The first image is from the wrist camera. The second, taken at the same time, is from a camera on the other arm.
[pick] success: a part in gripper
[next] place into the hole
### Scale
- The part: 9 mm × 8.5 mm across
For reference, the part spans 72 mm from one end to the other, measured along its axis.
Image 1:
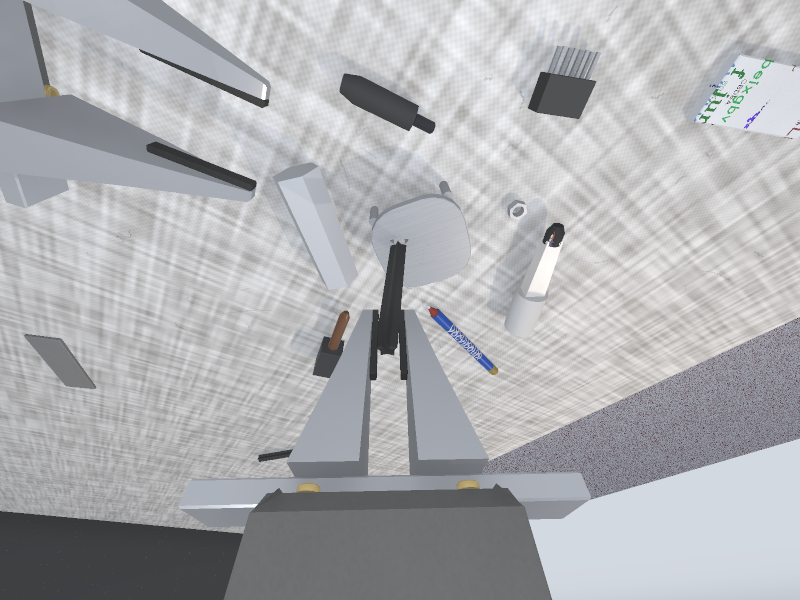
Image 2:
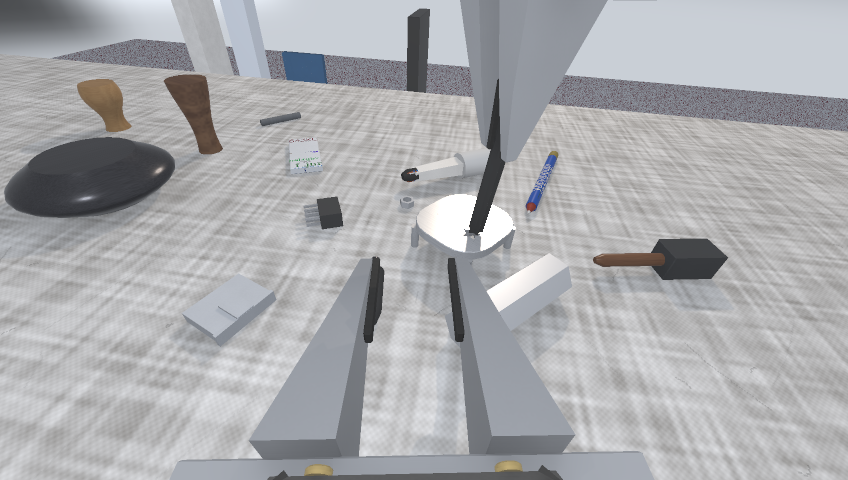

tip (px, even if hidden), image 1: (398, 246)
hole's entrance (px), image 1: (399, 242)
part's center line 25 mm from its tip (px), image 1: (395, 274)
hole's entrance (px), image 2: (471, 233)
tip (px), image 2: (474, 231)
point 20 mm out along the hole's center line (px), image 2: (475, 205)
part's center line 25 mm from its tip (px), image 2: (485, 197)
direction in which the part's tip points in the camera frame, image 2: [-0.13, 0.72, 0.68]
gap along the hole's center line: 1 mm
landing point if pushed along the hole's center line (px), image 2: (474, 233)
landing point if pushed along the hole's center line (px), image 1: (398, 245)
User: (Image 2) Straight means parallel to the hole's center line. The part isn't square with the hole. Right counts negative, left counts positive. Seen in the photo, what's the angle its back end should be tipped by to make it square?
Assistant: 5°
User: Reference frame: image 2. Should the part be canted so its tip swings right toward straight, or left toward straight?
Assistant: Right
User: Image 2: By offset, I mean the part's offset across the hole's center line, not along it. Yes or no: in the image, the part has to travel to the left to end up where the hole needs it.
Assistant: Yes
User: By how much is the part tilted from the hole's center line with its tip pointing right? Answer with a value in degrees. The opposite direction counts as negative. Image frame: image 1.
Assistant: 6
